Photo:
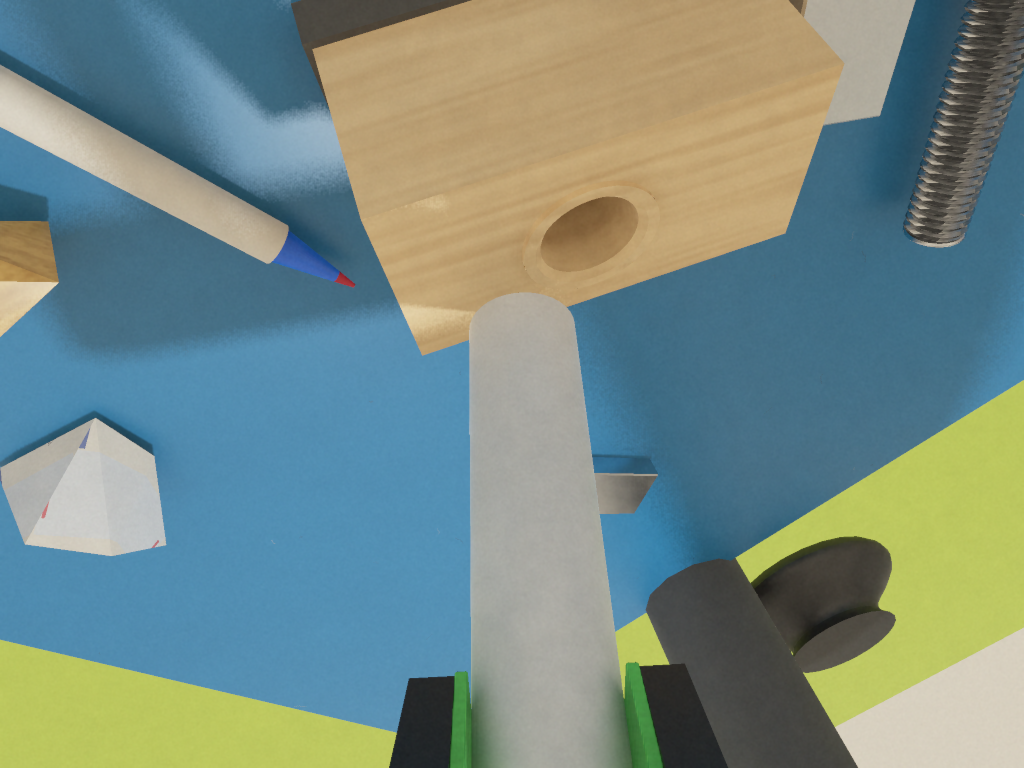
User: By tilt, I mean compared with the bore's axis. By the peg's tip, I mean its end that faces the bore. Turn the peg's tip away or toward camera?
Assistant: toward
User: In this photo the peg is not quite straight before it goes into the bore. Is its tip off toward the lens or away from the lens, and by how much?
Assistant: Away from the lens, 12°
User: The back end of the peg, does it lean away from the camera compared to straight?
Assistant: No
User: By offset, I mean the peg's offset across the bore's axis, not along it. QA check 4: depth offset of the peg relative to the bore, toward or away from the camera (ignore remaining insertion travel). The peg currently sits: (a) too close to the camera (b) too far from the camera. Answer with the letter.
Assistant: b
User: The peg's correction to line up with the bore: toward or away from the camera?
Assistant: Toward
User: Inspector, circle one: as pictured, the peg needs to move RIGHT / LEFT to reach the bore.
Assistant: Right
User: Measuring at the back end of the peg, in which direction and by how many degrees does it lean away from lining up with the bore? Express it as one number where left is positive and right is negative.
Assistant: +12°
